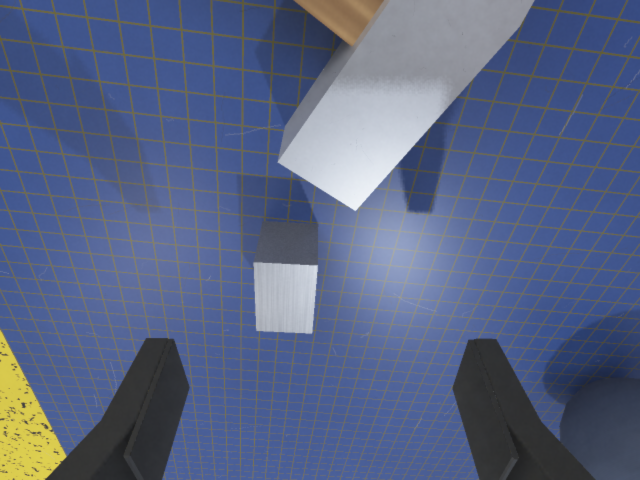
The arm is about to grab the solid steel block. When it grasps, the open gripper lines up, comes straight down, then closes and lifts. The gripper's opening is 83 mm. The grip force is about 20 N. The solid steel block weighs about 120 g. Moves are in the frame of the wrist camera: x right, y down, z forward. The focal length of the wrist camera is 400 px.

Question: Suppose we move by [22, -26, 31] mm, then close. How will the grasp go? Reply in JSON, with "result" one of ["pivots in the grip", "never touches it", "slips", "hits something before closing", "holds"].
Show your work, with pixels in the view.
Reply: Open fingertips: [267, 268] and [487, 268]
Their height above the table: 6 mm
Way in: a finger hits the solid steel block at [261, 323].
Answer: {"result": "hits something before closing"}

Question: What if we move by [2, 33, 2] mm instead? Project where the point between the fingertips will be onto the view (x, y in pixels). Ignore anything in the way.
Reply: [327, 471]

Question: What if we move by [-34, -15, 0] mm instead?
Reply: [207, 315]

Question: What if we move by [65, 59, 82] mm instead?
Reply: [449, 430]
